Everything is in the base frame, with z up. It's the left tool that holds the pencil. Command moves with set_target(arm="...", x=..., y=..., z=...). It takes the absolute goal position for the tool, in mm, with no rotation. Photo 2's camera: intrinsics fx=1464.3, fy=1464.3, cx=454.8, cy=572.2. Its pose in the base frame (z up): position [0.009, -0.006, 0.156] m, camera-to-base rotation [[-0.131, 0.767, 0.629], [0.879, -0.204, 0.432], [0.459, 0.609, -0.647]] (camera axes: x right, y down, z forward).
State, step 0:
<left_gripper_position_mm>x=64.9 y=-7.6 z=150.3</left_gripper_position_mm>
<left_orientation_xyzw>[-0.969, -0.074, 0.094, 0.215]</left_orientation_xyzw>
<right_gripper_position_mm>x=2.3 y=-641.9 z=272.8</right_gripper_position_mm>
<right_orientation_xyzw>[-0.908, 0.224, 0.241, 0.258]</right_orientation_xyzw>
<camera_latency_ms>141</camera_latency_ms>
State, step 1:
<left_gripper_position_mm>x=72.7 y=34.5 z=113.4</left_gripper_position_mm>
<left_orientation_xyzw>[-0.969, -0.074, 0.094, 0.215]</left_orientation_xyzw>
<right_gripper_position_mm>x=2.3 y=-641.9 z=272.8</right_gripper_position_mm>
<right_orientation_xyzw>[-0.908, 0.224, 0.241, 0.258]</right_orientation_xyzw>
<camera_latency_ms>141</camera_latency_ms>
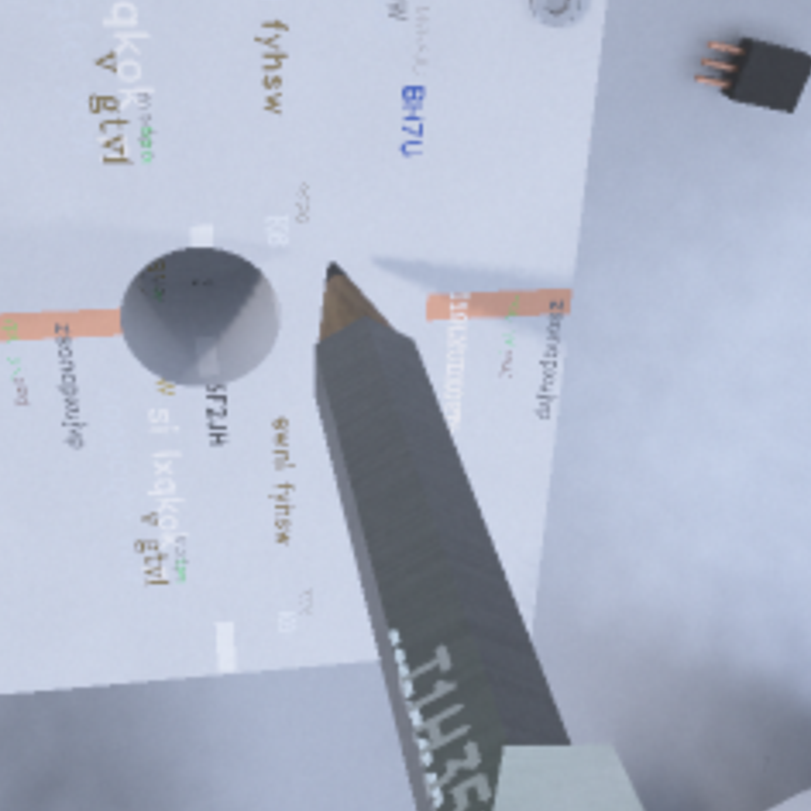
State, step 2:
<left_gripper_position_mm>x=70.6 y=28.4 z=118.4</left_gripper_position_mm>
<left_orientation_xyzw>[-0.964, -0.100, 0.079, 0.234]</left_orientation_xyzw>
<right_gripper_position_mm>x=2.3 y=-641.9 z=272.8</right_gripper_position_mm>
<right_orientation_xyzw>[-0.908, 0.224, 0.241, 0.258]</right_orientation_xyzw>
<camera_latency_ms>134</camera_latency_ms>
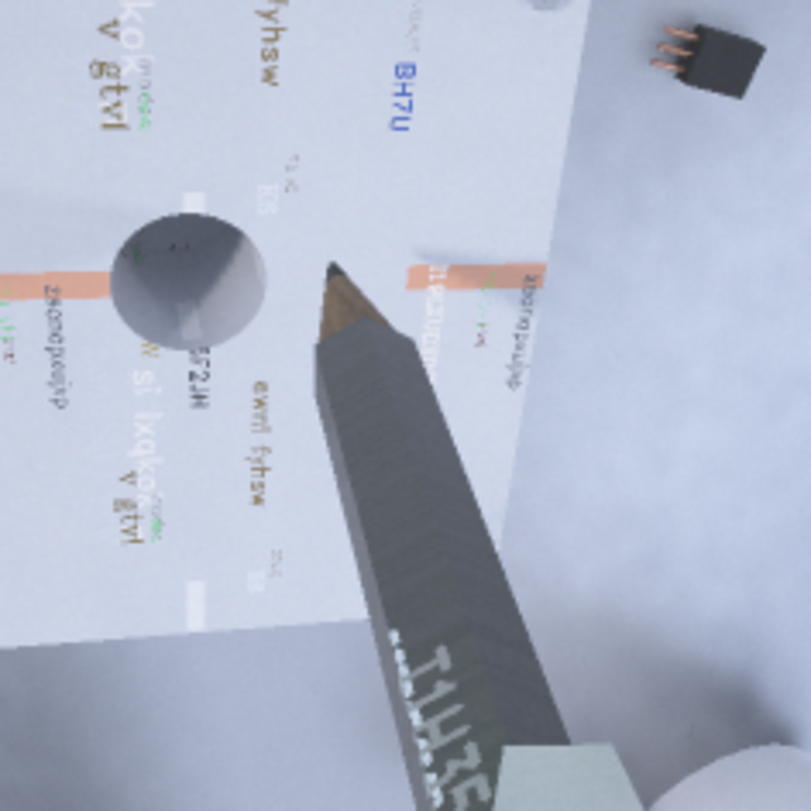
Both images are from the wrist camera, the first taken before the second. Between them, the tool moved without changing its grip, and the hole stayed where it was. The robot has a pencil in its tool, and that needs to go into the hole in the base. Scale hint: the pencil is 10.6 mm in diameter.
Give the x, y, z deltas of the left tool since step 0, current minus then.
x=5.7 y=36.0 z=-31.9

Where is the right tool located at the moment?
x=2.3 y=-641.9 z=272.8
